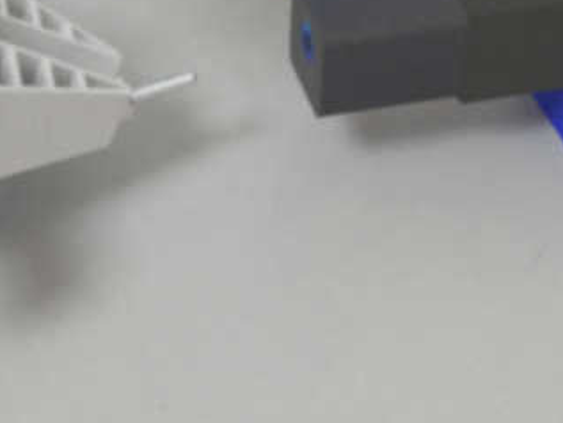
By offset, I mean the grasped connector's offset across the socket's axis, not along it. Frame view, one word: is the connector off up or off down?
down
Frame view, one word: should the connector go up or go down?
up
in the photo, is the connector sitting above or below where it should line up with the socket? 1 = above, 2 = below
2
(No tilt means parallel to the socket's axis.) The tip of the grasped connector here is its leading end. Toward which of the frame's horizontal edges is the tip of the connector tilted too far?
Toward the top edge
